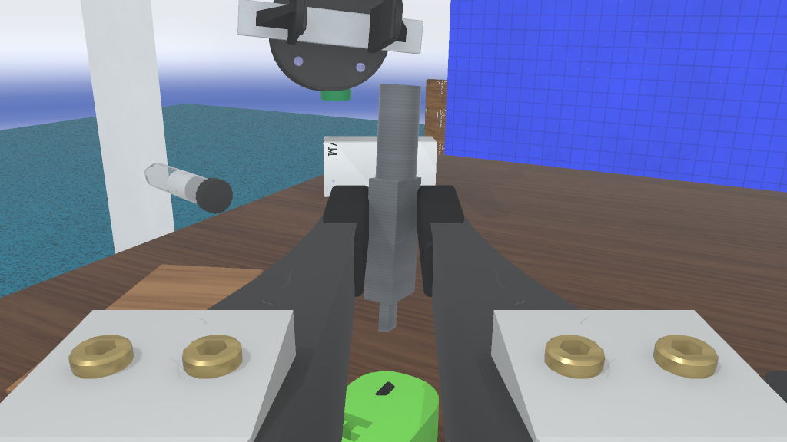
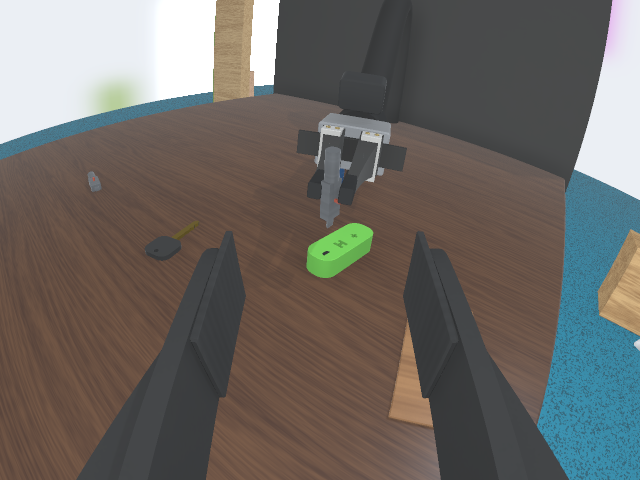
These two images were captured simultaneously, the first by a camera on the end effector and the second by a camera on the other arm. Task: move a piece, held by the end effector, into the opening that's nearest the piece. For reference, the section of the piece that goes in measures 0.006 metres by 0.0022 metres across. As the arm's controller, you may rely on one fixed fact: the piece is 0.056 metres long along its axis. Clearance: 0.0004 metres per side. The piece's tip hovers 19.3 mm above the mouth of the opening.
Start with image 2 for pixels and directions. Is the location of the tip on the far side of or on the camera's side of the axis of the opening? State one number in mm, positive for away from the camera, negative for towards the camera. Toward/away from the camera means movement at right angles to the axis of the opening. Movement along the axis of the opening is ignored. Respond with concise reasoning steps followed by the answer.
Image 2: tip at (329, 225), opening at (325, 252)
Image 1: tip at (388, 328), opening at (386, 389)
Let g be the gap along the axis, d the offset away from image 2's camera, and s the offset to the right in image 2
s ≈ 0.2 mm
In image 2 it looks 18.3 mm out along the axis: 0.83 g + 0.56 d = 18.3
In image 1 it looks 13.8 mm out along the axis: 0.83 g - 0.55 d - 0.07 s = 13.8
Solving: g = 19.3 mm, d = 4.0 mm
So: 4.0

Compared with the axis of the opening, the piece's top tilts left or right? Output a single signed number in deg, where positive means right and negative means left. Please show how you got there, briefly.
Tip at (329, 225)
50 mm back along its center line: (332, 158)
If it were straight, that would be at (337, 155)
The difference has a component of 4.3 px left
At about 1.66 px/mm, that's 4.3 / 1.66 = 2.6 mm
Its top leans asin(2.6 / 50) = 3° that way, so its tip points right
So: -3

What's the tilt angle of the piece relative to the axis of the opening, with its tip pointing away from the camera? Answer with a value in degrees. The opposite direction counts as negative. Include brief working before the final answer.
If it were straight, the piece would be seen about 60° from end-on
It's seen about 53° from end-on
Its top leans 60 - 53 = 7° towards the camera, so its tip points away from the camera
So: 7

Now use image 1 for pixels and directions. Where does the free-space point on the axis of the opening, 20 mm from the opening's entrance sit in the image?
(386, 317)

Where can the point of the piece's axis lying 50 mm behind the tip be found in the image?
(399, 112)

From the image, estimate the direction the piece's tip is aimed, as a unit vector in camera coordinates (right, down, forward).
[-0.05, 0.98, 0.19]

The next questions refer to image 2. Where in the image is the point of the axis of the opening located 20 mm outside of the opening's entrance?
(328, 228)

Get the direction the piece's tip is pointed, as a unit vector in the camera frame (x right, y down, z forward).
[-0.03, 0.77, 0.63]

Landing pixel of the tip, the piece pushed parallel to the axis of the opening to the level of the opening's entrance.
(326, 249)

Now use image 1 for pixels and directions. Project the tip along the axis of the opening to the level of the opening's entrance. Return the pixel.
(387, 399)

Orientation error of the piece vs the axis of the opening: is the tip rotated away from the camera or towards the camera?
towards
